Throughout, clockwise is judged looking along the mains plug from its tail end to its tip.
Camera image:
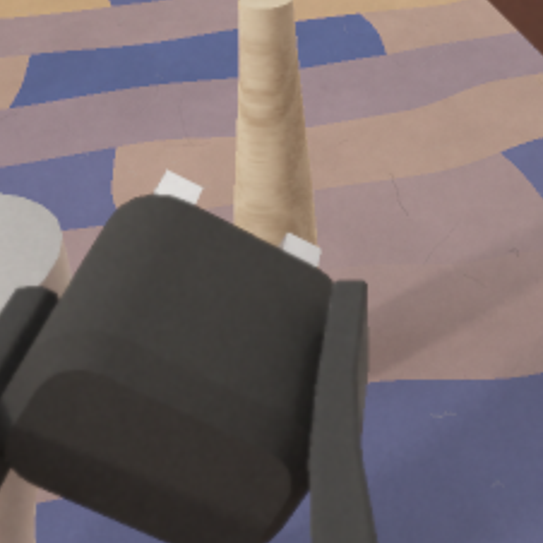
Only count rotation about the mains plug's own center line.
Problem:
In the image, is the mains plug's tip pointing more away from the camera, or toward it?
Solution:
away
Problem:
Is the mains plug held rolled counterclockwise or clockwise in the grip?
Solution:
clockwise
